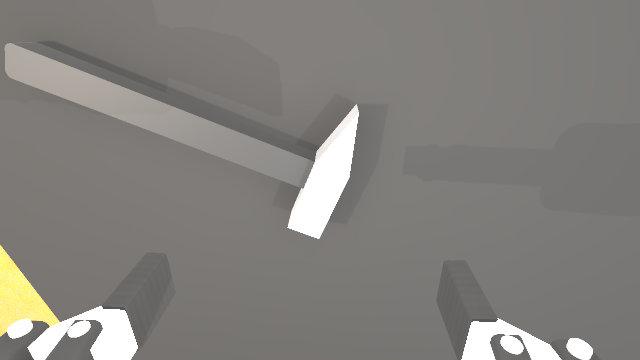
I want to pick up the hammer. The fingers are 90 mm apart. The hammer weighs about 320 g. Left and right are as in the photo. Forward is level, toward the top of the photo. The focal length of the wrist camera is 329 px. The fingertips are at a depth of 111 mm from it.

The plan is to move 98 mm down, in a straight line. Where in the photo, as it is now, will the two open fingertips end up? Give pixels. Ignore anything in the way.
[244, 164] and [393, 166]

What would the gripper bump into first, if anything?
Nothing

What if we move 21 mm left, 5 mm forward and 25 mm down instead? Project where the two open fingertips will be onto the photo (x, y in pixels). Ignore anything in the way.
[145, 220] and [368, 224]

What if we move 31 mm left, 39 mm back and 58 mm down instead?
[178, 257] and [340, 261]
